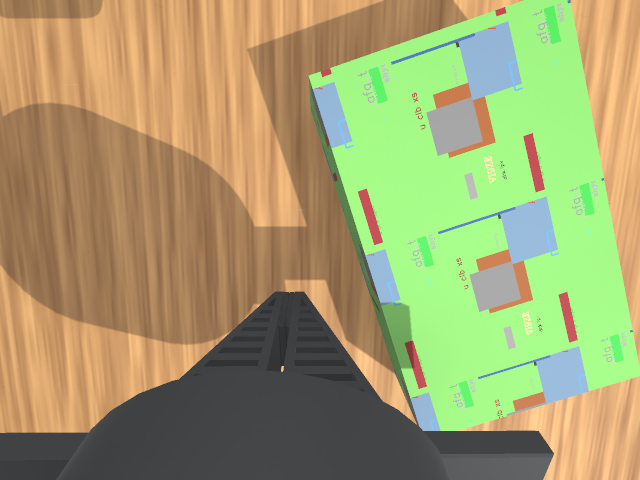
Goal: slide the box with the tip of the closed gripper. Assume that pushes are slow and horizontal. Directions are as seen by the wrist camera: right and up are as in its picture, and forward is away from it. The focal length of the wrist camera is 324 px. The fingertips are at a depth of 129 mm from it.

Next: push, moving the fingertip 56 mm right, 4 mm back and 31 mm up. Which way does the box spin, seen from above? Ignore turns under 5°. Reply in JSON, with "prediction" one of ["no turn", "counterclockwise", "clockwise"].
{"prediction": "no turn"}

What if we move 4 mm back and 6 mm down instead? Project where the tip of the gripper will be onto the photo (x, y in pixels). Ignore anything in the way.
[289, 329]
